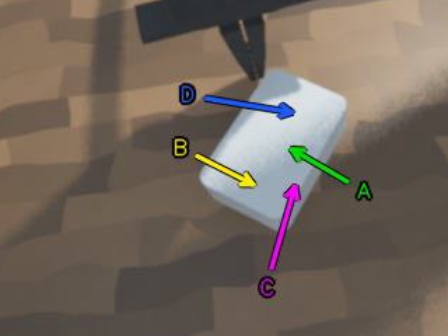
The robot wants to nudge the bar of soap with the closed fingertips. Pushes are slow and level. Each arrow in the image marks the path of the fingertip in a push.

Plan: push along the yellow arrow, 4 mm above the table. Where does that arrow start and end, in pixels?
From (196, 155) to (253, 184)

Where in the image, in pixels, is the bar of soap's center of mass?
(278, 147)

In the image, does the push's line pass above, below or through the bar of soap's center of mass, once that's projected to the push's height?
Below it

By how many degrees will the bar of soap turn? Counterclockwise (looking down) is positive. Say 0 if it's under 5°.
31
